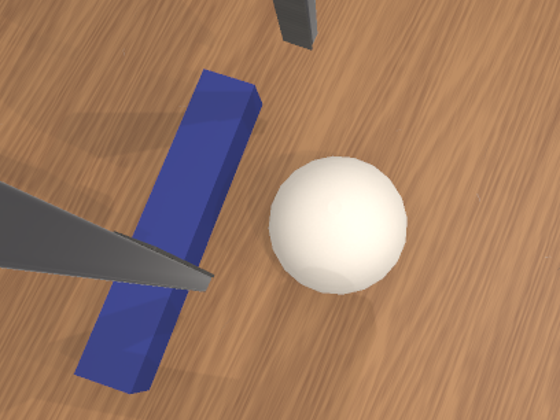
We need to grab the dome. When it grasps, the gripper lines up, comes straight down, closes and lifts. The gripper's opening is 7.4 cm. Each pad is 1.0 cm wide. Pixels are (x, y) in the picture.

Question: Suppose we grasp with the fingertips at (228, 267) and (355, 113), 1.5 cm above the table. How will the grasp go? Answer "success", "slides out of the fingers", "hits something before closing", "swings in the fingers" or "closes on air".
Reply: slides out of the fingers
